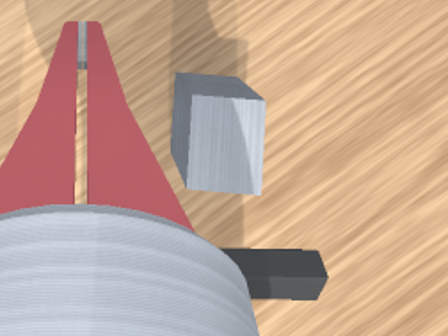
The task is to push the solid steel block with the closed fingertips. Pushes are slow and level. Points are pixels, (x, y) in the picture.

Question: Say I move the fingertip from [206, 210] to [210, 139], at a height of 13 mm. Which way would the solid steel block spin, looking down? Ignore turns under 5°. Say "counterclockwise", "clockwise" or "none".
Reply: none
